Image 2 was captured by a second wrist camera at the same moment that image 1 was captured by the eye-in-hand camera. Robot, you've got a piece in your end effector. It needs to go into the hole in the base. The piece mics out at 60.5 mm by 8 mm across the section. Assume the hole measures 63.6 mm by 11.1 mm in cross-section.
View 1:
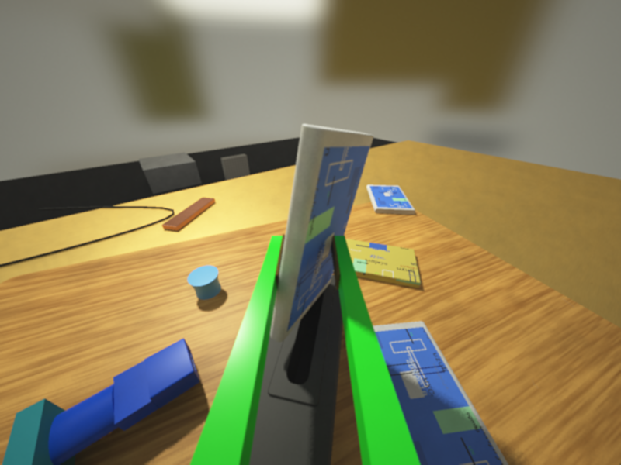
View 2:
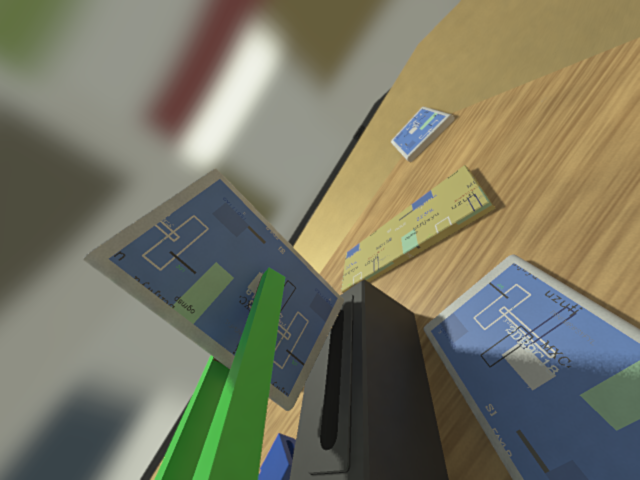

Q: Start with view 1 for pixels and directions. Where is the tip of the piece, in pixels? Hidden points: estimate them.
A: [305, 303]
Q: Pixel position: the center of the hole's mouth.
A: [308, 324]
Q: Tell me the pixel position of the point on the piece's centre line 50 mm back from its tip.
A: [322, 231]
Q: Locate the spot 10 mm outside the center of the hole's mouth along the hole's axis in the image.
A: [308, 313]
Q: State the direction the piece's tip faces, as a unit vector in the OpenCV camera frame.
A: [-0.18, 0.87, 0.46]
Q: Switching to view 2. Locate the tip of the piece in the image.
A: [317, 346]
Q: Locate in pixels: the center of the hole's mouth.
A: [333, 365]
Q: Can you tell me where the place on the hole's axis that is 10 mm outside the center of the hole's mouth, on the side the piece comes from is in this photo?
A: [317, 357]
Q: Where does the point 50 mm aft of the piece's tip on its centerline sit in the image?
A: [245, 281]
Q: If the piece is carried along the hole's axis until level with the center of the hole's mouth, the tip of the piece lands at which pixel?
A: [330, 353]
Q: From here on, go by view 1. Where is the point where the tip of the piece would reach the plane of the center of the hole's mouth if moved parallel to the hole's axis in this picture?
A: [305, 312]
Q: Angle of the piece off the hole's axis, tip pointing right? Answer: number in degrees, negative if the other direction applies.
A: -11
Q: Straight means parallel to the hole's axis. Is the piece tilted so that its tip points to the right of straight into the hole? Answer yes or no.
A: no
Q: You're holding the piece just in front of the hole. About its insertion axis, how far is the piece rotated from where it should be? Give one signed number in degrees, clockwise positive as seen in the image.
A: +19°
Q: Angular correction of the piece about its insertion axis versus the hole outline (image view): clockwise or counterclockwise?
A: counterclockwise
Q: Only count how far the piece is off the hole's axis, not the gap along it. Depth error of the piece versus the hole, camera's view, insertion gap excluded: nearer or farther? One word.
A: farther
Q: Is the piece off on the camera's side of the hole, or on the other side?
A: the other side
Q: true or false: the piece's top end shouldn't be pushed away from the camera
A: true
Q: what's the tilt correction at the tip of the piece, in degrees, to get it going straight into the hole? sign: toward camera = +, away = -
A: -6°
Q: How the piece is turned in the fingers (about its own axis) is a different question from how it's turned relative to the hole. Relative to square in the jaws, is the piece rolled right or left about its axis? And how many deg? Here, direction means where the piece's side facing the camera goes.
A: left, 30°
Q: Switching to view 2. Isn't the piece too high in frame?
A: Yes
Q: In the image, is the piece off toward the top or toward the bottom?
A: Top
